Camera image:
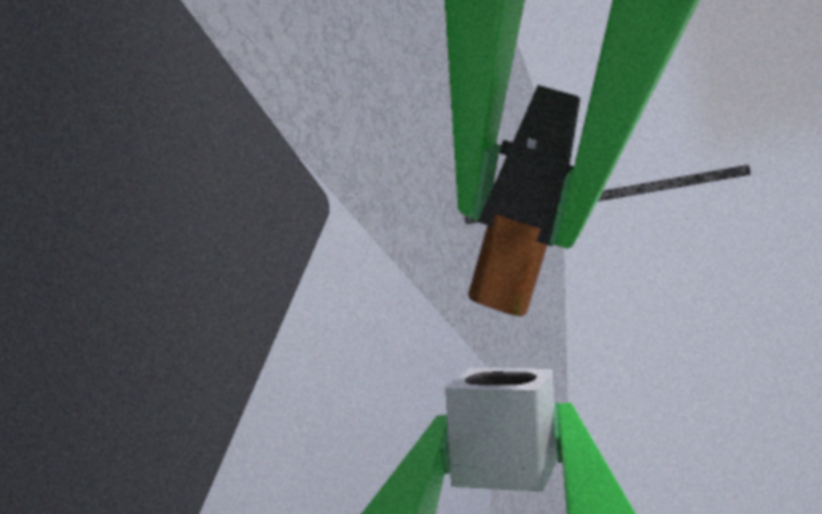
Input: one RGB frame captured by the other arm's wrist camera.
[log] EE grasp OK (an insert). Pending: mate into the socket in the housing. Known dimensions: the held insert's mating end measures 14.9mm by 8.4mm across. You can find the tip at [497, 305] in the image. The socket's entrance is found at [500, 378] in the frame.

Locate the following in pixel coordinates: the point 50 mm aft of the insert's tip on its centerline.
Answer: [558, 94]
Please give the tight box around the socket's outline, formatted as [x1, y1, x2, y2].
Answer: [467, 372, 533, 384]
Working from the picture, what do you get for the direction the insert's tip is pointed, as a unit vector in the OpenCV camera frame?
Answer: [-0.29, 0.95, 0.13]
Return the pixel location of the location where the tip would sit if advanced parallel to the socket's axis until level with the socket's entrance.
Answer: [501, 388]
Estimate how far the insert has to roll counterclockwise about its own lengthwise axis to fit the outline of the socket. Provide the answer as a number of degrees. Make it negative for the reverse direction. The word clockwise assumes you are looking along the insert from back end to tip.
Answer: 0
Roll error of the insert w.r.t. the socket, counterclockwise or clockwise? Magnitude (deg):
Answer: 0 degrees
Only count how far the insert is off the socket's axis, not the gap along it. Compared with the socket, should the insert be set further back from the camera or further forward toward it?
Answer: Further back
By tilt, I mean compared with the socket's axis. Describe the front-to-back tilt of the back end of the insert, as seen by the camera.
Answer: Leaning toward the camera
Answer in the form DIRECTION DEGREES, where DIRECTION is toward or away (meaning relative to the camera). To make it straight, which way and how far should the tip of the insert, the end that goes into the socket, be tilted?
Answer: toward 8
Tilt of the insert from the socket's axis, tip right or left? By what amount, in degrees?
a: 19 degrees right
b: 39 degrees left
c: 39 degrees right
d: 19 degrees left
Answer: d
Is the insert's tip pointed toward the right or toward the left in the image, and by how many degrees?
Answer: Toward the left, 19°
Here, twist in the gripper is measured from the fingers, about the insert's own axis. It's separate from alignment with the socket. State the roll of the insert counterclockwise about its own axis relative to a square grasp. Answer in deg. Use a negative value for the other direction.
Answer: 0
